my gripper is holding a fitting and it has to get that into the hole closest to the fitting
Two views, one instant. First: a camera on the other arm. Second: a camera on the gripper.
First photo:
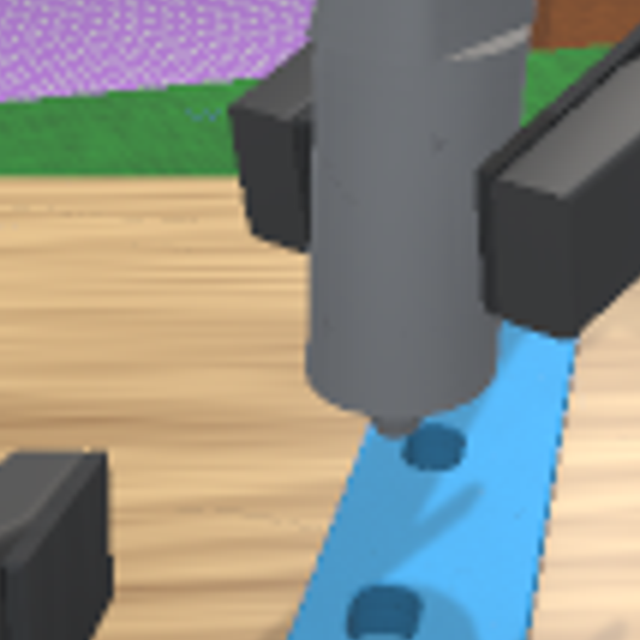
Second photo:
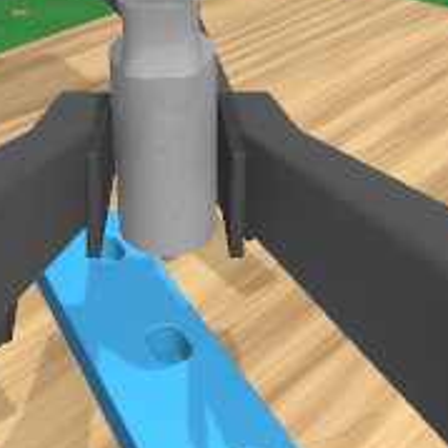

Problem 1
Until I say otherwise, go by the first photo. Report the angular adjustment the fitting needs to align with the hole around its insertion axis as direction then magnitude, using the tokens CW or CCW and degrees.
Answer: CCW 24.9

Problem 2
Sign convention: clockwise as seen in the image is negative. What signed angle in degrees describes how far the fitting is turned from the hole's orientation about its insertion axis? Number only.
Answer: -24.9

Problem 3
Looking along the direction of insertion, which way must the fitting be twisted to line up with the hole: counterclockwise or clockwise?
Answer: counterclockwise

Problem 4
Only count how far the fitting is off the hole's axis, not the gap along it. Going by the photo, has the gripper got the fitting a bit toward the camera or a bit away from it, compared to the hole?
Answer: A bit away from the camera, 2 mm.

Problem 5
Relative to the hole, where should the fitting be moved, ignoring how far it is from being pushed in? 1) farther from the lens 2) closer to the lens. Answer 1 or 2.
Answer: 2

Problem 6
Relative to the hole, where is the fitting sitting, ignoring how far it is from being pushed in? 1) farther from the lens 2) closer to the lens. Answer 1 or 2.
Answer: 1
